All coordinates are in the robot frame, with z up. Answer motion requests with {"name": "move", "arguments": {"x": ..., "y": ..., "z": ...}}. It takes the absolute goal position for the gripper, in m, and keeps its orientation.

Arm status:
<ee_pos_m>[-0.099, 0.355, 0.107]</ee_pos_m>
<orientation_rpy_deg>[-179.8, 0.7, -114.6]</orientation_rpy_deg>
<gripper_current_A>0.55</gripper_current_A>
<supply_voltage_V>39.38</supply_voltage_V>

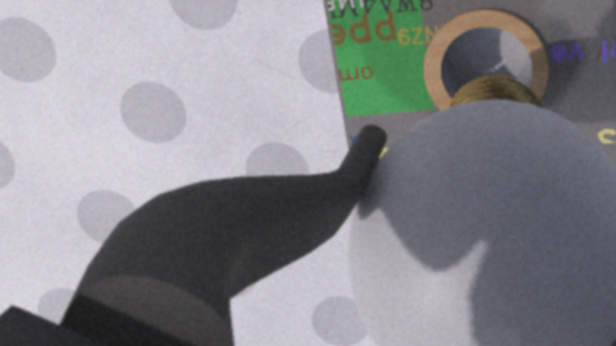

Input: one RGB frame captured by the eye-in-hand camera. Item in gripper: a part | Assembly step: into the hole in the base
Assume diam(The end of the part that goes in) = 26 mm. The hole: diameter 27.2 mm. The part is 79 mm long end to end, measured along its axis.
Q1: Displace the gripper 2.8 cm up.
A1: {"name": "move", "arguments": {"x": -0.099, "y": 0.355, "z": 0.135}}
